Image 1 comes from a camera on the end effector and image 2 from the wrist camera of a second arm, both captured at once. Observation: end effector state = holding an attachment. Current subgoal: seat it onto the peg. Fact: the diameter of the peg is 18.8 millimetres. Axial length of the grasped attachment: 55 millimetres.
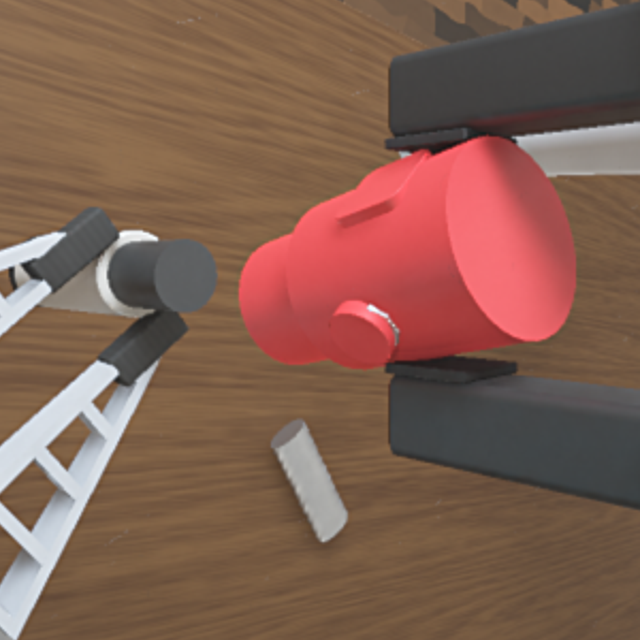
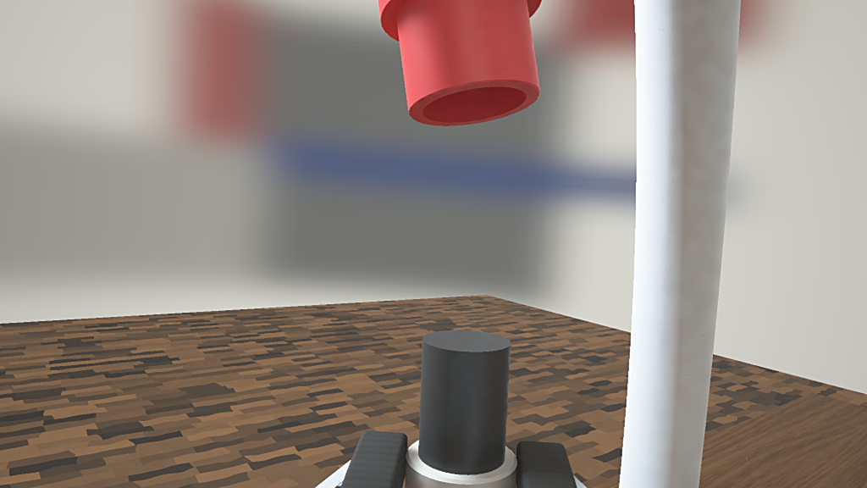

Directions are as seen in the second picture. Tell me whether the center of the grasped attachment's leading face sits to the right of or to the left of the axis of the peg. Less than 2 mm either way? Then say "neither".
neither
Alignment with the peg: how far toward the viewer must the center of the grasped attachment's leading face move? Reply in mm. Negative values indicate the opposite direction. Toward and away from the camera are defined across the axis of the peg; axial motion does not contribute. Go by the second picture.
-7
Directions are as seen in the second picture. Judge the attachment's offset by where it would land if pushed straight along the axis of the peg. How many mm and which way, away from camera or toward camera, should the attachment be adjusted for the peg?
7 mm away from the camera.
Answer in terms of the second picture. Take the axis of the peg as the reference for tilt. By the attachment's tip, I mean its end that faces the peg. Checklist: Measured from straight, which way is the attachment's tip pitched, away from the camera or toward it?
The tip is pitched 8.0° toward the camera.
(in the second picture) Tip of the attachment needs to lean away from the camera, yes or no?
Yes
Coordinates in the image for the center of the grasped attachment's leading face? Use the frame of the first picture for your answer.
(290, 302)
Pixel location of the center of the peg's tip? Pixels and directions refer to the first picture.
(186, 276)
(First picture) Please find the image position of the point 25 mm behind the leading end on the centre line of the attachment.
(376, 276)
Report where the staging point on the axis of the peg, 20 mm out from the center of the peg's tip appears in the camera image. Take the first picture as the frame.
(233, 277)
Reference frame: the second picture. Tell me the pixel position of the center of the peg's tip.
(466, 340)
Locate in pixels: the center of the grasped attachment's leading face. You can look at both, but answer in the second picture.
(474, 106)
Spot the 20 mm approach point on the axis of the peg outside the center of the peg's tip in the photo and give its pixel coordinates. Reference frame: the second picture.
(470, 246)
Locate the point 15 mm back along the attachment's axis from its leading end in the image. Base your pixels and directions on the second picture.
(463, 31)
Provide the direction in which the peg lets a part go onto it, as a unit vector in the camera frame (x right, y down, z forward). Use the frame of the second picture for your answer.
[-0.04, 1.00, 0.08]
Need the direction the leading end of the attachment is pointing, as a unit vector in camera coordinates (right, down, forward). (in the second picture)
[0.13, 0.99, -0.07]
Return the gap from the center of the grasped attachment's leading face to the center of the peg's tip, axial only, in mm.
48
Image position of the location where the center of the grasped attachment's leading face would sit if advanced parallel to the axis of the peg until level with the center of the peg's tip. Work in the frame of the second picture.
(463, 348)
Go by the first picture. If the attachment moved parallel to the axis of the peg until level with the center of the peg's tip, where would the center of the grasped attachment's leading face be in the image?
(166, 293)
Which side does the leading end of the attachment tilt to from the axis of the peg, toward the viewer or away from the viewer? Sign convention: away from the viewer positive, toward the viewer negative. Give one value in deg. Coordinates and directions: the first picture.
1.3
